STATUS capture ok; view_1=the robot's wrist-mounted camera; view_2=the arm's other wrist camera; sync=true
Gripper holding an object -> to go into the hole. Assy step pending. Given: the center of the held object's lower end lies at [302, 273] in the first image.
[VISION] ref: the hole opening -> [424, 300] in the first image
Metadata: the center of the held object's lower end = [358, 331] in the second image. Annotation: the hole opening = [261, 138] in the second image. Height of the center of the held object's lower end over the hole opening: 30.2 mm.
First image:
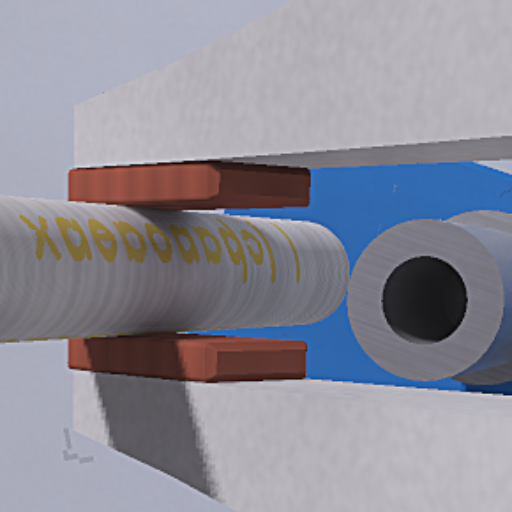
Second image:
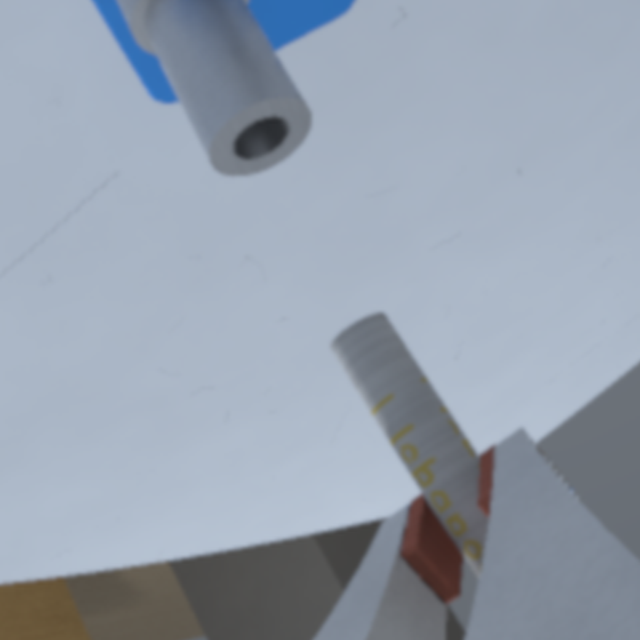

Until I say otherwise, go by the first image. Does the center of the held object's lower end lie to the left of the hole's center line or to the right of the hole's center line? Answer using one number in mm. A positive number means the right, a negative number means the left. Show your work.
Tip at [302, 273], hole at [424, 300]
Gap along the axis ≈ 30.2 mm
Pushed straight in, it lands at [399, 275]
Its miss has a component of 24.9 px to the left
Scale that way ≈ 10.0 px/mm
Offset = 24.9 / 10.0 = 2.5 mm
Final answer: -2.5
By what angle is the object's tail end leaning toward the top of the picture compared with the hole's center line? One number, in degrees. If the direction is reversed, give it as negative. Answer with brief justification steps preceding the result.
Tip at [302, 273]
30 mm back along its center line: [112, 270]
If it were straight, that would be at [150, 269]
The difference has a component of 0.9 px toward the bottom of the picture
At about 16.16 px/mm, that's 0.9 / 16.16 = 0.1 mm
Its tail end leans asin(0.1 / 30) = 0° that way
Final answer: 0
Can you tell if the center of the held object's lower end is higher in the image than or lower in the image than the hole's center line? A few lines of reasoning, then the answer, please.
Tip at [302, 273], hole at [424, 300]
Gap along the axis ≈ 30.2 mm
Pushed straight in, it lands at [399, 275]
Its miss has a component of 25.1 px toward the top of the picture
Scale that way ≈ 10.36 px/mm
Offset = 25.1 / 10.36 = 2.4 mm
Final answer: Higher
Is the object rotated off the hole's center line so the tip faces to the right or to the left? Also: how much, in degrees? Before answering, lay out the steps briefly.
Tip at [302, 273]
30 mm back along its center line: [112, 270]
If it were straight, that would be at [150, 269]
The difference has a component of 39.2 px to the left
At about 14.67 px/mm, that's 39.2 / 14.67 = 2.7 mm
Its tail end leans asin(2.7 / 30) = 5° that way, so its tip points to the right
Final answer: 5° right
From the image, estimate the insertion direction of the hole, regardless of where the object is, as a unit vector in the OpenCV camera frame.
[0.33, -0.11, 0.94]
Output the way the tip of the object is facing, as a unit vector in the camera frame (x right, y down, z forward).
[0.41, -0.11, 0.91]
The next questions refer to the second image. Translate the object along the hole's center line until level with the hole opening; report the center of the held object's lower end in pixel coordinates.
[257, 154]
